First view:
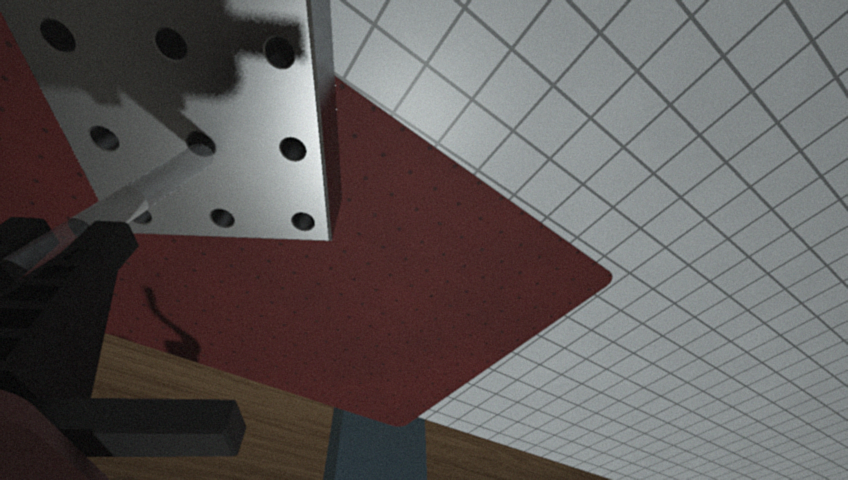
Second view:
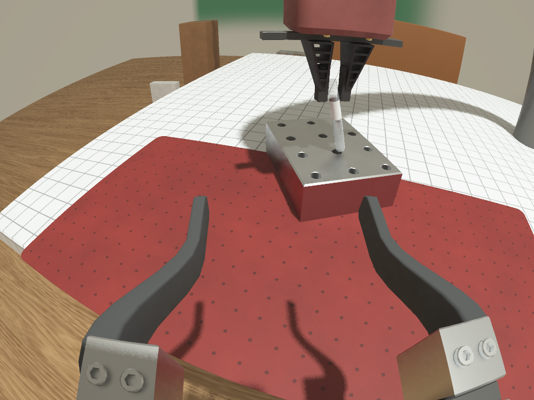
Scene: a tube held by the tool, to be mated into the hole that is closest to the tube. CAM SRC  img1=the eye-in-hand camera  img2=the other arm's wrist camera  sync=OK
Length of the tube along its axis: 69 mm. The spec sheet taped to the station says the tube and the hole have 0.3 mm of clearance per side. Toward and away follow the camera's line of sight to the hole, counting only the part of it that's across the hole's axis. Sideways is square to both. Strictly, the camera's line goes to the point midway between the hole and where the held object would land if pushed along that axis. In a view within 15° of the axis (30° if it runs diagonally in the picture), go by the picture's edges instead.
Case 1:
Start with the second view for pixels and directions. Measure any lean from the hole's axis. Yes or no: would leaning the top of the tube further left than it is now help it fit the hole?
no
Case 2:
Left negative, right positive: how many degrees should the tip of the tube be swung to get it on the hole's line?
-12°
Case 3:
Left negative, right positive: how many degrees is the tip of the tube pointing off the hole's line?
12°
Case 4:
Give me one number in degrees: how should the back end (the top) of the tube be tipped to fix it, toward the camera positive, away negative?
-7°
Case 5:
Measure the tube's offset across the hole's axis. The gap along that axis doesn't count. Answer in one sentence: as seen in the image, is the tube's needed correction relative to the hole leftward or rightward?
Its needed correction is leftward.
